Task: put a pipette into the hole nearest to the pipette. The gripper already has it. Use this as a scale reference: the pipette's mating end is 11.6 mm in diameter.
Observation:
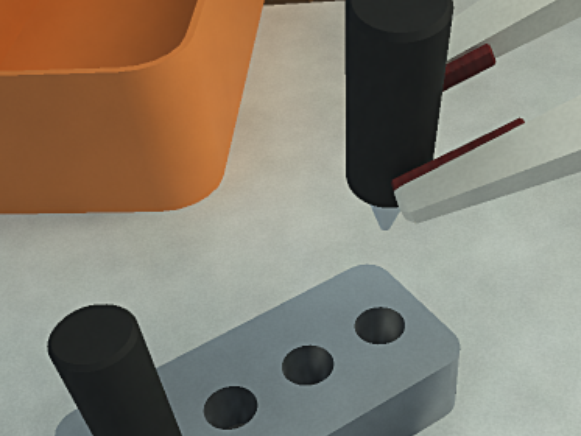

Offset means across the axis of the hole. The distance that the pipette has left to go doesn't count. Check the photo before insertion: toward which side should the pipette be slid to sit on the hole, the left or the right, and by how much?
The left, 2 mm
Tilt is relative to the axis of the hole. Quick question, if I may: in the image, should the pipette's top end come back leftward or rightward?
It should come back 3° leftward.
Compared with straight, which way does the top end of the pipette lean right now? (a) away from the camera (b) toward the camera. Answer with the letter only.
b
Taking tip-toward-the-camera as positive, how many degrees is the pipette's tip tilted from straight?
-11 degrees
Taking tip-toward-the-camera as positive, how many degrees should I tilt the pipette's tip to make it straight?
11 degrees
